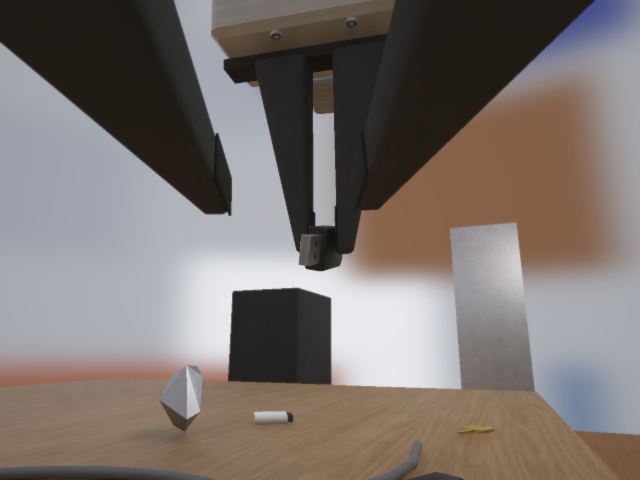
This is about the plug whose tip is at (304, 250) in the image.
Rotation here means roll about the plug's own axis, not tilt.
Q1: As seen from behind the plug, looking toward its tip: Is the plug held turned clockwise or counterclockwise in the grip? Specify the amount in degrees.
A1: 10 degrees counterclockwise
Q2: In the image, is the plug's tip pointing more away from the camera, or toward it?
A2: toward
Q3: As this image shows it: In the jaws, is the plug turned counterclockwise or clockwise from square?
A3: clockwise
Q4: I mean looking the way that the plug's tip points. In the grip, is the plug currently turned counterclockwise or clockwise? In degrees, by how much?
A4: 10 degrees counterclockwise
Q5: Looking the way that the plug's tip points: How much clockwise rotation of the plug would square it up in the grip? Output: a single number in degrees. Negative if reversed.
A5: 10
